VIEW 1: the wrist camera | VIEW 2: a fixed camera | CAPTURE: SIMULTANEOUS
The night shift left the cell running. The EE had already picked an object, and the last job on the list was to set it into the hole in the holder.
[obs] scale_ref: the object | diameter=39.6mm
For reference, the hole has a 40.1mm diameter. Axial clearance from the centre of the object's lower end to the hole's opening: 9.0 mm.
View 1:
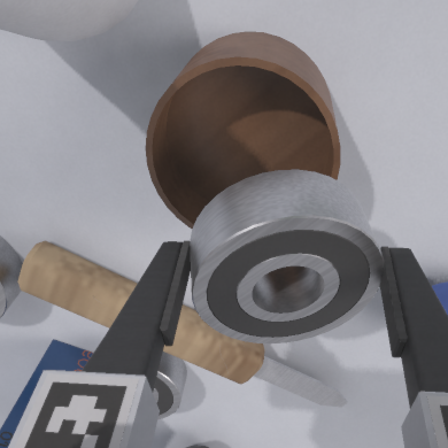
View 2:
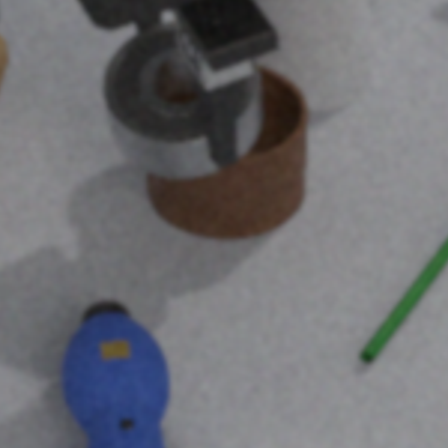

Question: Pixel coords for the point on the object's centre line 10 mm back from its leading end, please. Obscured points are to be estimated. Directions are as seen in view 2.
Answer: (181, 90)
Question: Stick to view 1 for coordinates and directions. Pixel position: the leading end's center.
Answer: (277, 244)
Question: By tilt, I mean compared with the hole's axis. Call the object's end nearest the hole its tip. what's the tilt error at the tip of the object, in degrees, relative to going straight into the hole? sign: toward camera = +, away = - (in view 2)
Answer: -14°
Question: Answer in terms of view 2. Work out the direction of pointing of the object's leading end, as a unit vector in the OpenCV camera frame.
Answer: [0.07, 0.46, 0.88]
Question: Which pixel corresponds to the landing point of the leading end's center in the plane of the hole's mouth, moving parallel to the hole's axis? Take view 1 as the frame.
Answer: (278, 223)
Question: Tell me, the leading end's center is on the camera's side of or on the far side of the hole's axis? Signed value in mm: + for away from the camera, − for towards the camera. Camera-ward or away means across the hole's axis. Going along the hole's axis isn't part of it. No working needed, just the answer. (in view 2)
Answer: -13.6
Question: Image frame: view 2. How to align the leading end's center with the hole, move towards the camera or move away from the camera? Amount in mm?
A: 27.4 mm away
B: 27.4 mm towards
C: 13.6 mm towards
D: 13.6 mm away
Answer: D
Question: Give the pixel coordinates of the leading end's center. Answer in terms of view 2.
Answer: (185, 115)
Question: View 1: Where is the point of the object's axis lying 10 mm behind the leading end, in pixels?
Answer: (285, 277)
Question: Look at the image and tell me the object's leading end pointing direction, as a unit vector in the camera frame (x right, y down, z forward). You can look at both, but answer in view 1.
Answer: [-0.10, -0.76, 0.64]
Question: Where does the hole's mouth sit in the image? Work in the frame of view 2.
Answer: (226, 110)
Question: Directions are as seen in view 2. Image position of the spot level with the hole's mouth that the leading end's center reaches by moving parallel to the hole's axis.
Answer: (186, 143)
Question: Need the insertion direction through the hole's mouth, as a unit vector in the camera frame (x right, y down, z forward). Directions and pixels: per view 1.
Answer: [0.10, -0.64, 0.76]
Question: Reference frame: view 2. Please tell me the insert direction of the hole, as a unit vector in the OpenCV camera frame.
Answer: [-0.01, 0.66, 0.75]
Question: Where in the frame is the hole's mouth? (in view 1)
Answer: (241, 164)
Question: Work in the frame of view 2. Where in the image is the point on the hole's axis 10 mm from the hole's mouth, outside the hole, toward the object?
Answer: (226, 79)
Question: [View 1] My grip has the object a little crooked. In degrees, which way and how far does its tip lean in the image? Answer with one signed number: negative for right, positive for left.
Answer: 12°
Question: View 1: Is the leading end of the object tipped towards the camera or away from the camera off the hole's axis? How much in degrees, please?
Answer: towards, 9 degrees
